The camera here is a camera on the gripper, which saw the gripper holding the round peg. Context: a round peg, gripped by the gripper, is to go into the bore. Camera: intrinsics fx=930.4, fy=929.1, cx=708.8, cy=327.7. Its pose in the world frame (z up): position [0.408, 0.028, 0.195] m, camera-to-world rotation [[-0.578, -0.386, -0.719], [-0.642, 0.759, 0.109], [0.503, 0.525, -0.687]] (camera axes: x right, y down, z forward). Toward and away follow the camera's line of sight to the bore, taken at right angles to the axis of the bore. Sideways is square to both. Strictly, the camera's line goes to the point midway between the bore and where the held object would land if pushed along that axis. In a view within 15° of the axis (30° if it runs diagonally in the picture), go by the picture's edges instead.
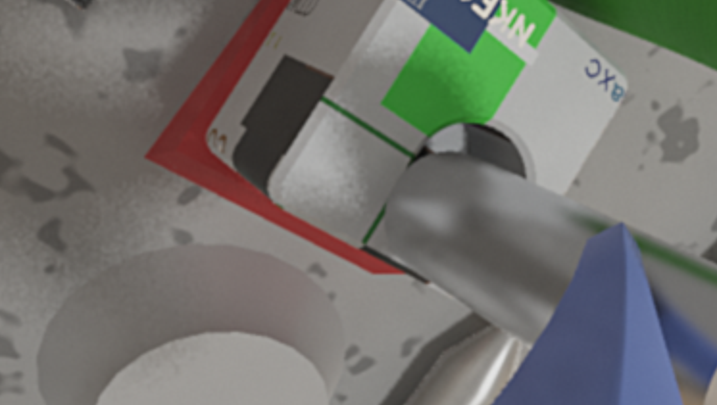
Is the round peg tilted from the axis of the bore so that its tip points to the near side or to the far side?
Near side

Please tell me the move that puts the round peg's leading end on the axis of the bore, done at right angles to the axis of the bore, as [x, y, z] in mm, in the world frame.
[-3.2, -6.1, -1.4]

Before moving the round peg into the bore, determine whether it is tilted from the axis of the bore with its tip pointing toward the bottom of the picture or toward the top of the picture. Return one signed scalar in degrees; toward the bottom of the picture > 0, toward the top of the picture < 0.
1

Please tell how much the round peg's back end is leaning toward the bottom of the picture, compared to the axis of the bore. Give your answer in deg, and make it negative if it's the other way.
-1

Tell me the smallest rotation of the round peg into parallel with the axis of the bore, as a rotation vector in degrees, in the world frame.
[-1, 2, 0]

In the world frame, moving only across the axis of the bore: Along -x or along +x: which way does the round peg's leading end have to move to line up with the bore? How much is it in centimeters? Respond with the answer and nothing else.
-x, 0.32 cm

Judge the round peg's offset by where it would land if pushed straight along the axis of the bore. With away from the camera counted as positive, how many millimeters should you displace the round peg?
3.5 mm

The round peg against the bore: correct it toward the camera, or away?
away

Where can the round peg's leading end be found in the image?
(447, 214)

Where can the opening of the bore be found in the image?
(472, 189)

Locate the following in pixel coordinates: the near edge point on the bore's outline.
(419, 157)

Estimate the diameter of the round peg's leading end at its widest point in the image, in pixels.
129 px

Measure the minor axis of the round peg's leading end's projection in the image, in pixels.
115 px

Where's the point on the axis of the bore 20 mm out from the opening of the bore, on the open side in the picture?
(528, 218)

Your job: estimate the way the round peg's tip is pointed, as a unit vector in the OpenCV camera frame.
[-0.66, -0.34, 0.67]

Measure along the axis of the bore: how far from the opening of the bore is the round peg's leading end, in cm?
0.30 cm

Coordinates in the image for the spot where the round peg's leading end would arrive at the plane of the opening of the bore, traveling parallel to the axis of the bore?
(439, 210)
